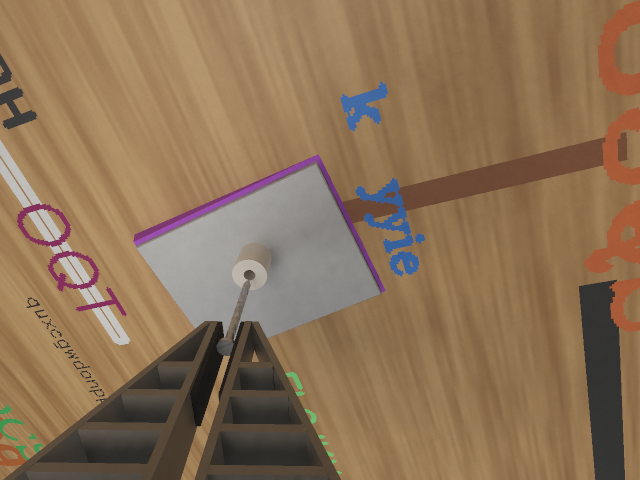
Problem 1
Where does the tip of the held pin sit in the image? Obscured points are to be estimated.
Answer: x=248, y=279
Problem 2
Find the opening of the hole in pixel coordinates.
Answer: x=249, y=275
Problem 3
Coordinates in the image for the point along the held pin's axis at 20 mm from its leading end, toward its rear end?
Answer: x=236, y=317
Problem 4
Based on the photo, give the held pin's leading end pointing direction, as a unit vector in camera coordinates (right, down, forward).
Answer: [0.02, -0.43, 0.90]
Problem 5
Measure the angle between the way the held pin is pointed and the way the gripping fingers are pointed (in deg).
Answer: 0°
